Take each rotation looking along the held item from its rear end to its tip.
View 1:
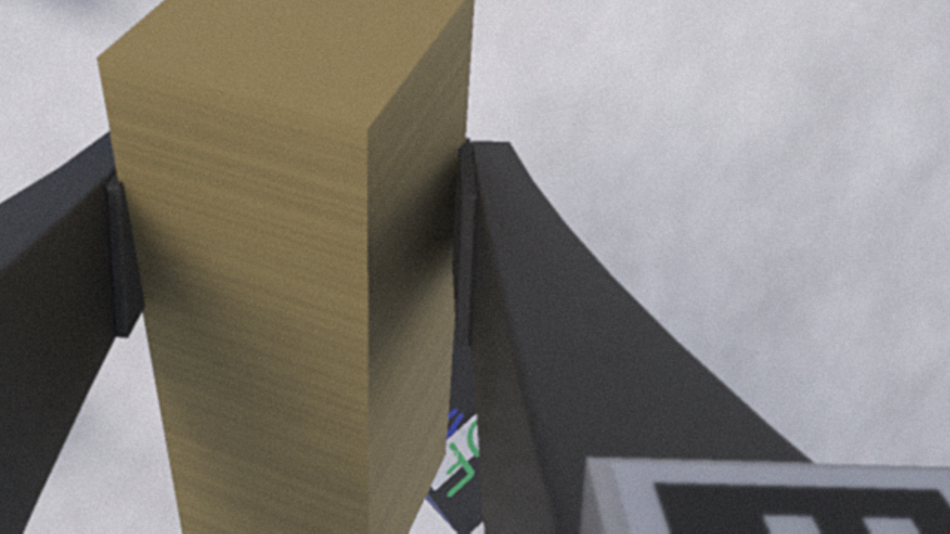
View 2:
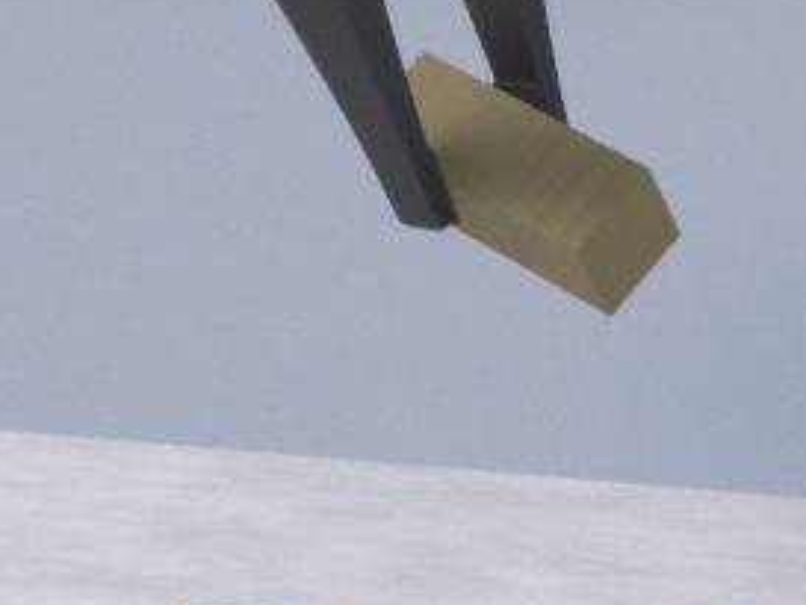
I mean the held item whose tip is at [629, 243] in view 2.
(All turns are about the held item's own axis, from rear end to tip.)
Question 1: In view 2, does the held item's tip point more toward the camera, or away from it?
toward

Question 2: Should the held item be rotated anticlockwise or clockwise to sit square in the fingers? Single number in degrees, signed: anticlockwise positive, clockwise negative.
21.5
